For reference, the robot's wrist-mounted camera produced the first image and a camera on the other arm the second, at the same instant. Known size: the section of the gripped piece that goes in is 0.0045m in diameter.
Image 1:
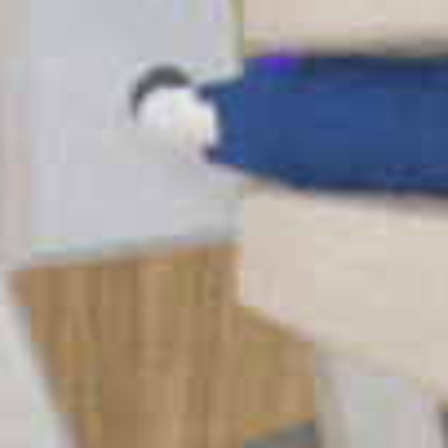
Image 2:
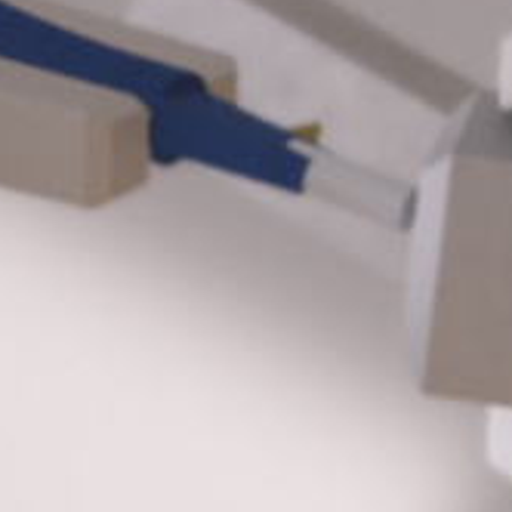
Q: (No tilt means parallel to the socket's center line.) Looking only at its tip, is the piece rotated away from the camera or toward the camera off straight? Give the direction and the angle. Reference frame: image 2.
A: Toward the camera, 17°
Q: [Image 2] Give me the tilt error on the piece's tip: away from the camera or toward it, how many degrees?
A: Toward the camera, 17°
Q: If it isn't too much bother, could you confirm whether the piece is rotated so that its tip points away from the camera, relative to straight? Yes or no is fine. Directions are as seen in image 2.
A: No
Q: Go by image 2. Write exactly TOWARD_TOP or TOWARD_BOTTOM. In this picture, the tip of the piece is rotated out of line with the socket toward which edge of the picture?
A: TOWARD_BOTTOM
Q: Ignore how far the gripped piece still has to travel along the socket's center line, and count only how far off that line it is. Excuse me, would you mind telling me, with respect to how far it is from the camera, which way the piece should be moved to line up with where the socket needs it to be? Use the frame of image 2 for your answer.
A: Farther from the camera
